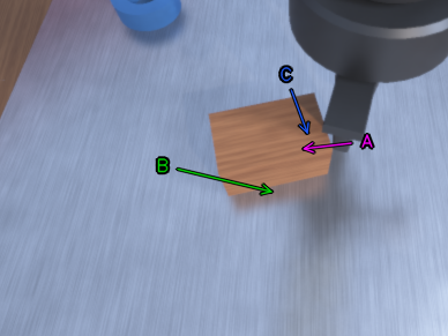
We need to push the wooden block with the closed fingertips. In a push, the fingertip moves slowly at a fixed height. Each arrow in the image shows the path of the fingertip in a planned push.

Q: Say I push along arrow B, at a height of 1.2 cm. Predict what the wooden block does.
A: It slides, and turns counterclockwise by about 35° (seen from above).
